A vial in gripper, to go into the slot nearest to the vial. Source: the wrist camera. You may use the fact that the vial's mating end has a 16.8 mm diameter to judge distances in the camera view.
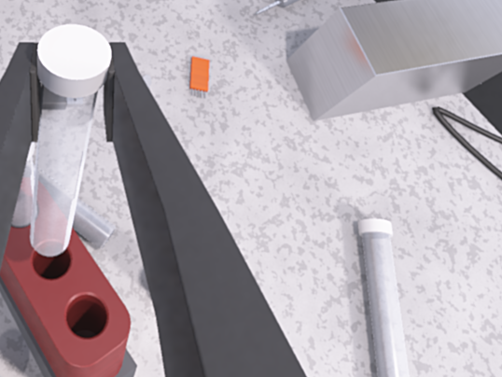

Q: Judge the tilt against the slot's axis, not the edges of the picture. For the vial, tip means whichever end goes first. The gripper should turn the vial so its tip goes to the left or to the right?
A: So the tip goes to the right.

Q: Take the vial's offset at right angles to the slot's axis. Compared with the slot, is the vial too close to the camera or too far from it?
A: Too close

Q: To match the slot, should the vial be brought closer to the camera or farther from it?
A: Farther

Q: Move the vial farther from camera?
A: Yes
